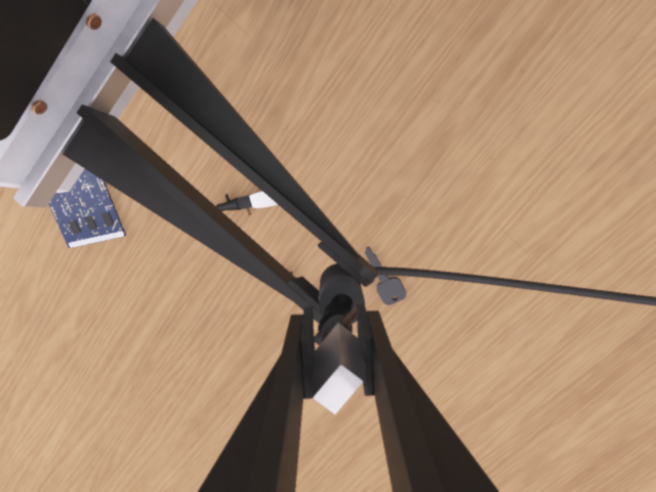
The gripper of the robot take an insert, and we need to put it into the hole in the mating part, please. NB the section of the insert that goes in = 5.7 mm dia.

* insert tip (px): (334, 311)
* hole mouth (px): (341, 304)
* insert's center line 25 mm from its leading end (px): (335, 341)
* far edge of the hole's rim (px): (342, 315)
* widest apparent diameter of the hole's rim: 22 px
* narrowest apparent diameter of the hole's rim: 21 px
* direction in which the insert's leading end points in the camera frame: [0.00, -0.16, 0.99]

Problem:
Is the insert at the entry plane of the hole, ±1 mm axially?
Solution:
yes
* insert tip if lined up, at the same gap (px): (341, 304)
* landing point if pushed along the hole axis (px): (334, 310)

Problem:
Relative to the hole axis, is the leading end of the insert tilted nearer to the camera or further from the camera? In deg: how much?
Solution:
3 degrees further

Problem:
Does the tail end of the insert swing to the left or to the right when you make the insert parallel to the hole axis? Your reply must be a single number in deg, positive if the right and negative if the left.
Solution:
0

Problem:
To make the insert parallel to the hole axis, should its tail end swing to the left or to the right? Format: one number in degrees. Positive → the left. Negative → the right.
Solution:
0

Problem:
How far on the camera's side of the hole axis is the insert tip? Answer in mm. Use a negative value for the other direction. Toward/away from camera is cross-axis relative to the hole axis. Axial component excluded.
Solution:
-1.9

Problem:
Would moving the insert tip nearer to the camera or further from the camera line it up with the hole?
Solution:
nearer
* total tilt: 3 degrees
